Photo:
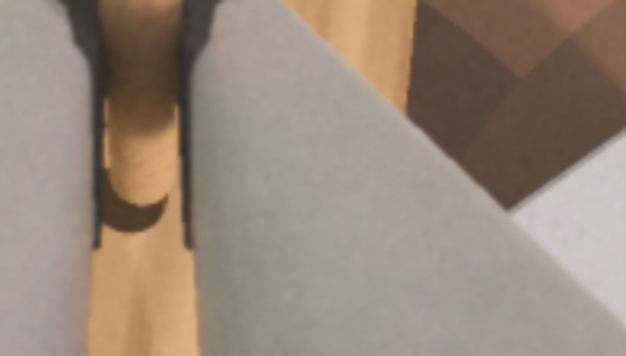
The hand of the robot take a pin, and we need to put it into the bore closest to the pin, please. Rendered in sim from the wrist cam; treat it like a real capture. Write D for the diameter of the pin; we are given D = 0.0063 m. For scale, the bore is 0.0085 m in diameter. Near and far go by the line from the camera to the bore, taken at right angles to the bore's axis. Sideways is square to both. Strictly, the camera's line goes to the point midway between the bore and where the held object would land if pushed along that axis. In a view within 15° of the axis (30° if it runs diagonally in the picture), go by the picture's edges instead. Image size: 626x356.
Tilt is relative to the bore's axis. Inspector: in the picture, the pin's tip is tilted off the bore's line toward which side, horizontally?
Right

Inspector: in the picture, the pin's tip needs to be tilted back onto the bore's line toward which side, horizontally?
Left
